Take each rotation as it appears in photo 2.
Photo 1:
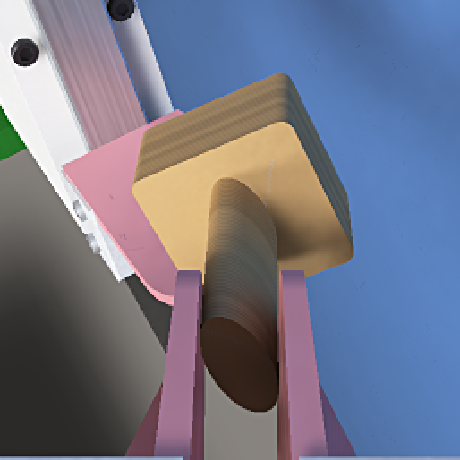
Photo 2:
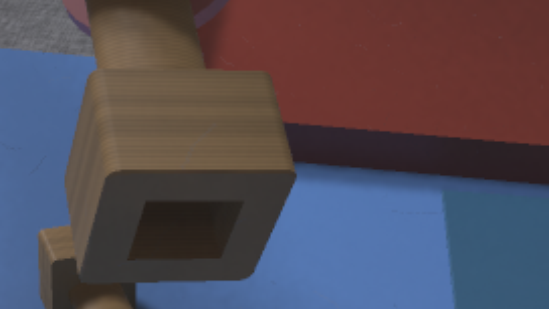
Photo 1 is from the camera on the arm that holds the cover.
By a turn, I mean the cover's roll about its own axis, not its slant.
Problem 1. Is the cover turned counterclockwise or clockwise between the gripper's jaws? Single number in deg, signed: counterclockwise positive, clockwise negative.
-25.5
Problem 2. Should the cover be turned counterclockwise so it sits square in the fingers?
yes
